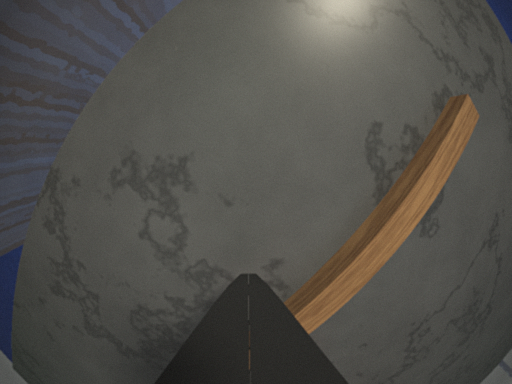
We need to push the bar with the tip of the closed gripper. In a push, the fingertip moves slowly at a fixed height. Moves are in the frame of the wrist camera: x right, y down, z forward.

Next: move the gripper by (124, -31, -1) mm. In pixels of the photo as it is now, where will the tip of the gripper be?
(423, 220)

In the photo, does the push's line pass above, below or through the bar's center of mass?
Through it

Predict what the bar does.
It slides along with almost no turn.
